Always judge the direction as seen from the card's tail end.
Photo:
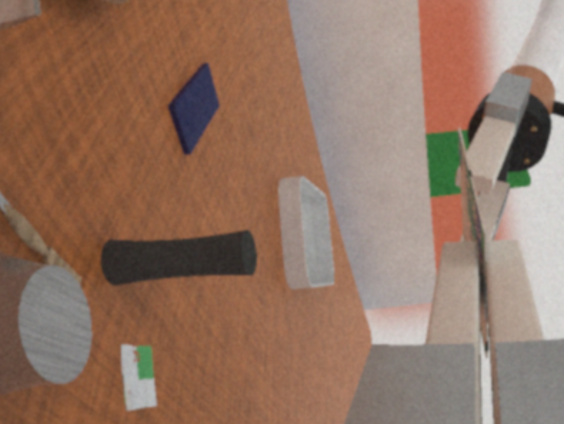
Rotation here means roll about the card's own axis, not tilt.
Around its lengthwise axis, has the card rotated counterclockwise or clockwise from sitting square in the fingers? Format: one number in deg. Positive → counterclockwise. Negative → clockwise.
-0.8

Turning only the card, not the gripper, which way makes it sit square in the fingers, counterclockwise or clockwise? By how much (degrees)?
counterclockwise, 0.8 degrees
